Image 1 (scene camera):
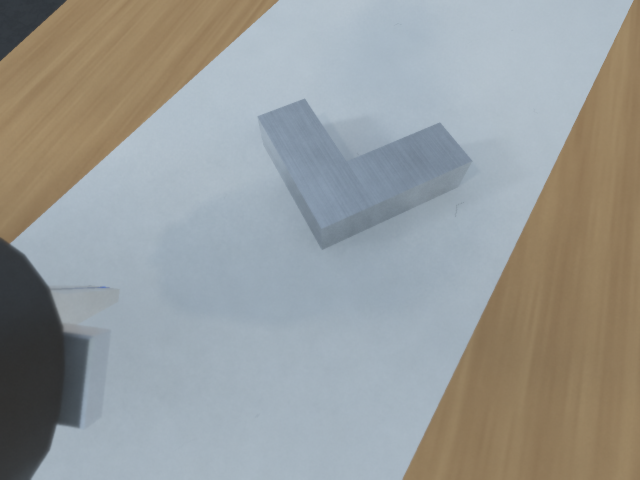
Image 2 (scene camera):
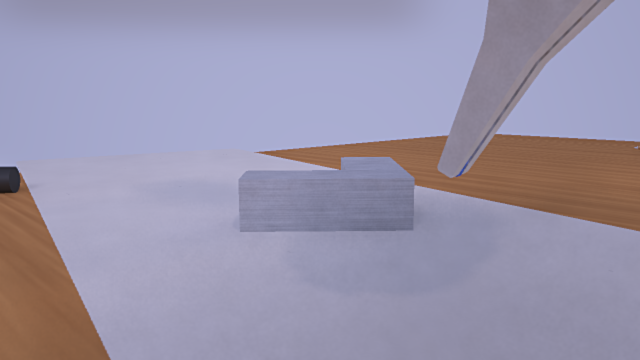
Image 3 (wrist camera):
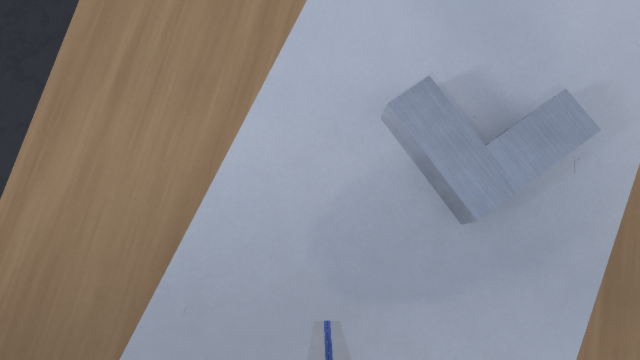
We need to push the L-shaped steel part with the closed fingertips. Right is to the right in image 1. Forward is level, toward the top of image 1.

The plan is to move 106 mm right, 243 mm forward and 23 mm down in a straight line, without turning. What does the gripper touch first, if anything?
Nothing
